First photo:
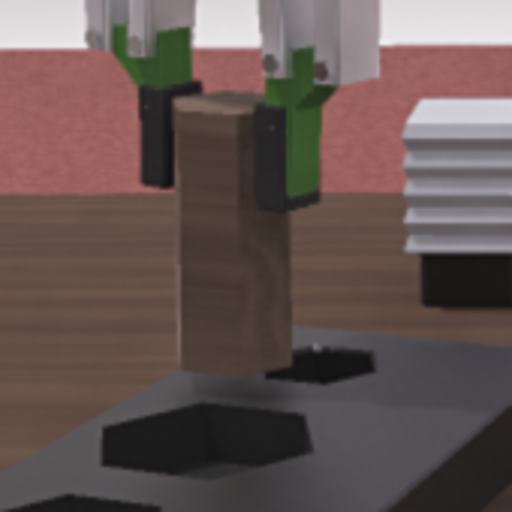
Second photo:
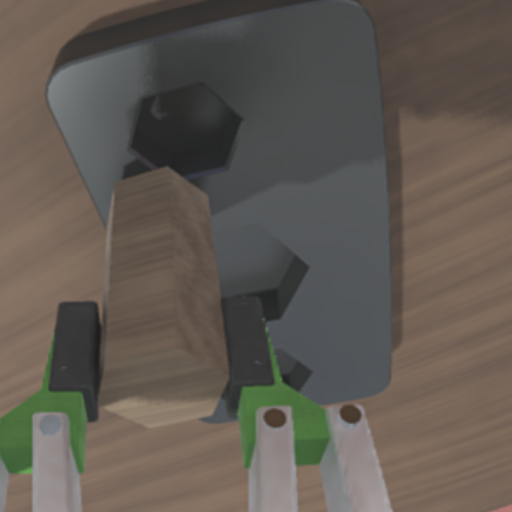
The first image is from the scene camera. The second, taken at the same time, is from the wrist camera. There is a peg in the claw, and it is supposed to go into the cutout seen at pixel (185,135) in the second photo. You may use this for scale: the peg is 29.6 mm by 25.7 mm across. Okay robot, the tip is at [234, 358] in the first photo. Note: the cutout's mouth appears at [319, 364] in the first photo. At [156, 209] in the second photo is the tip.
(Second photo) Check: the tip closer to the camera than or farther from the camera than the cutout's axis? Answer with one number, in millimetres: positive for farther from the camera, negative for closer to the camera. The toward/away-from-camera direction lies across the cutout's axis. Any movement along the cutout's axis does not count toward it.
21.0

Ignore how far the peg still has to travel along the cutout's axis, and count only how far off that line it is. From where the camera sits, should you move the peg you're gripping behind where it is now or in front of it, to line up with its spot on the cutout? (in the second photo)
In front

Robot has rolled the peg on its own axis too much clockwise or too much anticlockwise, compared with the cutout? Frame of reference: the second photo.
anticlockwise

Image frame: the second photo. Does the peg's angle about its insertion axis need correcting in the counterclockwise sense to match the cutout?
No.

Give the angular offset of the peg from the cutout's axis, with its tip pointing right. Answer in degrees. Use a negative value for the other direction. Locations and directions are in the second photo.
-1.4
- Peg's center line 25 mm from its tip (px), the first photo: [232, 255]
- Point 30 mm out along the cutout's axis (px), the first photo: [315, 242]
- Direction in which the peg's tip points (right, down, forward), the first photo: [0.00, 0.99, 0.12]
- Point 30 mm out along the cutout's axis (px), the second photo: [189, 203]
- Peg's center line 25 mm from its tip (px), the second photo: [158, 271]
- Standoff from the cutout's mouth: 5.3 mm
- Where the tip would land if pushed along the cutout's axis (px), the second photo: [157, 198]
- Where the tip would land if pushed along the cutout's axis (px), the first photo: [234, 380]
